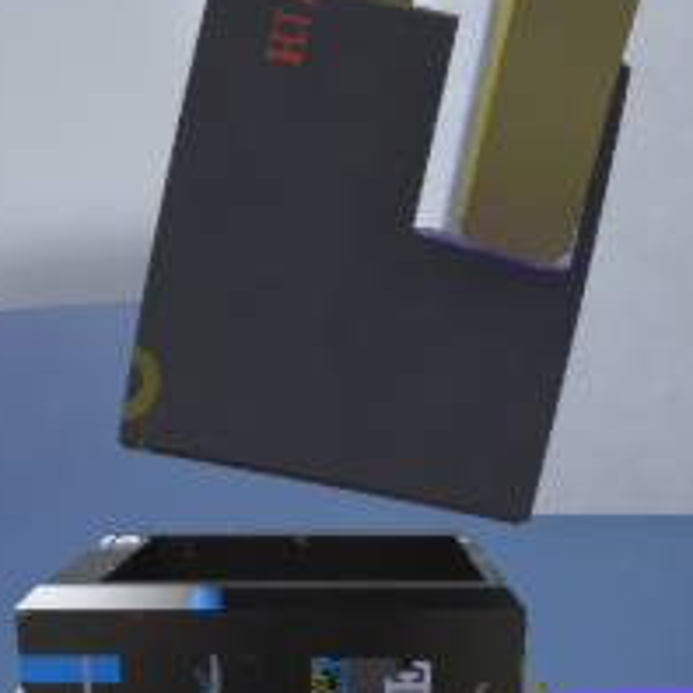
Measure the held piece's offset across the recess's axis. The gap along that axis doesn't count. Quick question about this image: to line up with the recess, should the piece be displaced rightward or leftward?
It should be displaced leftward.
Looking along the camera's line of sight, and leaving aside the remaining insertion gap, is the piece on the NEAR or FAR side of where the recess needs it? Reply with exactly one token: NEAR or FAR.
NEAR
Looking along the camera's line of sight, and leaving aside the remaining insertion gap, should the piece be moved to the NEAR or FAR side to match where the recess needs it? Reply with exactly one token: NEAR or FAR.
FAR
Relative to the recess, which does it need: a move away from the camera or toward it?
away
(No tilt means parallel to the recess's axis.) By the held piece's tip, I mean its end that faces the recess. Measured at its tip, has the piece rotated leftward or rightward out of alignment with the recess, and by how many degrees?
Leftward, 12°
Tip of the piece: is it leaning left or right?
Left.
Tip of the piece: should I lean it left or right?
Right.
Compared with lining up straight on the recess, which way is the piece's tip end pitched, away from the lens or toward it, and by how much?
Away from the lens, 4°
